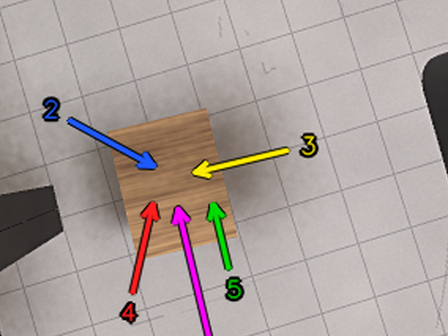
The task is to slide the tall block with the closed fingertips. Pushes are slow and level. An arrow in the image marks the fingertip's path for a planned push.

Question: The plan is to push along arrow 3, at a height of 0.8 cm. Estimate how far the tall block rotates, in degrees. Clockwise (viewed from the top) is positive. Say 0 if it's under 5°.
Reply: 0
